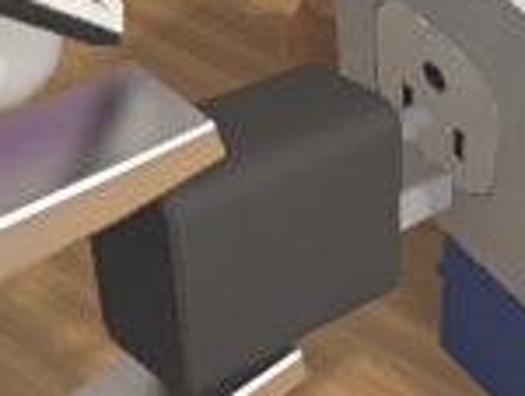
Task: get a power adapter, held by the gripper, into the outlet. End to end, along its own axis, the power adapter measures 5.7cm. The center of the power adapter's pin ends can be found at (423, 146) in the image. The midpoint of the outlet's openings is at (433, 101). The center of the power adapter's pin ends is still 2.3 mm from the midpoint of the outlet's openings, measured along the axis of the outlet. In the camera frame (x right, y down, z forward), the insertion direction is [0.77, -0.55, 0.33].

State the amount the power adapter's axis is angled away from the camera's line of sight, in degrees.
51.6°
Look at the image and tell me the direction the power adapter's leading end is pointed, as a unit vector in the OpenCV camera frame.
[0.74, -0.38, 0.56]
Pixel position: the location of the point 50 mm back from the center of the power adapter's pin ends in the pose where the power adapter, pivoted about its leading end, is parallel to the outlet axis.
(179, 313)
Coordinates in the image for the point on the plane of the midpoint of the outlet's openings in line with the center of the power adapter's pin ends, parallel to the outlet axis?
(434, 139)
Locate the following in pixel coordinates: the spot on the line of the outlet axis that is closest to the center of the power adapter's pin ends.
(422, 108)
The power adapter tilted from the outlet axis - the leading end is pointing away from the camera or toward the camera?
away
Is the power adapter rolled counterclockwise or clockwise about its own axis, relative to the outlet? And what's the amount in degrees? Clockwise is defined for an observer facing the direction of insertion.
counterclockwise, 17.0°
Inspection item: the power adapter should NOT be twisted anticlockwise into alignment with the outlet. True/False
True
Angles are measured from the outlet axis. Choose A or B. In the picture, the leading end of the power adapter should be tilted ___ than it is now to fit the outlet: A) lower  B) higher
B
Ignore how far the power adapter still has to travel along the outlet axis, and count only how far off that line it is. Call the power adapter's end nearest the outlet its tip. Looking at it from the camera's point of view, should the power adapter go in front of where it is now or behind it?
front
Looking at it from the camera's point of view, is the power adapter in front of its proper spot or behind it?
behind
